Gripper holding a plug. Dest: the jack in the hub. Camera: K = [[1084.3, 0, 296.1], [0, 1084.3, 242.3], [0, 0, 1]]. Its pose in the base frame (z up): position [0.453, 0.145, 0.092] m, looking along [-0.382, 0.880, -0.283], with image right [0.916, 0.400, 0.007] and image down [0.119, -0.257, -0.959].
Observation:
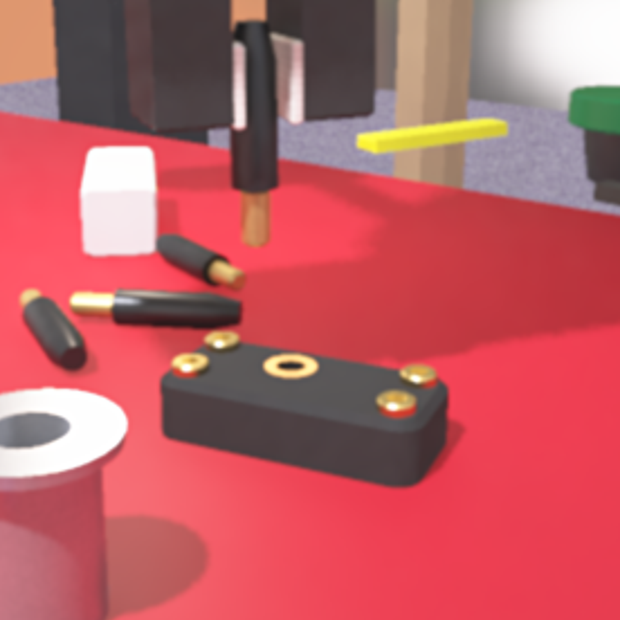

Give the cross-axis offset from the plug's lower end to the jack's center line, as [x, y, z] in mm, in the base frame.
[7.5, -0.8, 0.0]

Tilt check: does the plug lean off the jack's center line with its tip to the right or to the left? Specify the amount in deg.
Right, 1.0°

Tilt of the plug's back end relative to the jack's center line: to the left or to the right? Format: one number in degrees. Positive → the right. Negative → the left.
-1.0

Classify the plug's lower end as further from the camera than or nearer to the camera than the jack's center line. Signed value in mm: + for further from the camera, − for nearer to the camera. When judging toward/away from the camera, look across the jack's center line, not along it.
3.9

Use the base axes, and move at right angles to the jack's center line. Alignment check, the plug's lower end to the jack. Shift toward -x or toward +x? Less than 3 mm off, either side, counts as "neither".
+x

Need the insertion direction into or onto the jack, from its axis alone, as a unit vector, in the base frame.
[0.00, 0.00, -1.00]

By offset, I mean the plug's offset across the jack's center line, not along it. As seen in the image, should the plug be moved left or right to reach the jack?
Right

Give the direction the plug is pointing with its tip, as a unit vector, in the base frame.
[0.01, 0.01, -1.00]

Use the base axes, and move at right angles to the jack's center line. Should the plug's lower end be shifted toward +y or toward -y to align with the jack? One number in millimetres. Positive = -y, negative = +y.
0.8

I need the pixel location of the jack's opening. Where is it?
(290, 366)

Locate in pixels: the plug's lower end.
(256, 244)

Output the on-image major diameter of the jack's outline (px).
31 px

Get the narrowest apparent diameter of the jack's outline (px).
12 px

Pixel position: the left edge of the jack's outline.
(275, 366)

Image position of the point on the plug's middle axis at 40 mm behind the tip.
(251, 25)

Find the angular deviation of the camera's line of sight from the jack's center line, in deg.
67.1°

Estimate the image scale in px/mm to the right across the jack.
5.3

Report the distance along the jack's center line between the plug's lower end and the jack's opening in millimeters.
22.6 mm

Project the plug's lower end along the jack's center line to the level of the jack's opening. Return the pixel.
(256, 358)

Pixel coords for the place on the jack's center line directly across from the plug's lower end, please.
(291, 250)

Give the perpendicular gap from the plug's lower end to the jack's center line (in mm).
7.6 mm
